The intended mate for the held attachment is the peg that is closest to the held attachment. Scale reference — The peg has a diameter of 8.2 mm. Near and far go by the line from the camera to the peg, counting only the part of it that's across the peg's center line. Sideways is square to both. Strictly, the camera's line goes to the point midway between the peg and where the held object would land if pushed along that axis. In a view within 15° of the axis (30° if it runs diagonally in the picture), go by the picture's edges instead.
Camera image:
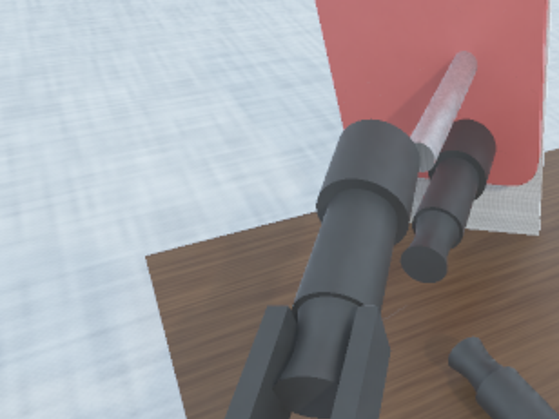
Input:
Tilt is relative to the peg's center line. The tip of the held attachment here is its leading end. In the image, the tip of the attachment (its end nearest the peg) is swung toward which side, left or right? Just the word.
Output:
left
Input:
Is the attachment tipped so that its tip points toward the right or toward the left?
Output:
Its tip points toward the left.
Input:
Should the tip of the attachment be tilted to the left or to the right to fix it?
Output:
The tip should be tilted to the right.
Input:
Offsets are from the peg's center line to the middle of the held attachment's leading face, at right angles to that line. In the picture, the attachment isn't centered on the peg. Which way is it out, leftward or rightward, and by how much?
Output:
Leftward, 8.2 mm
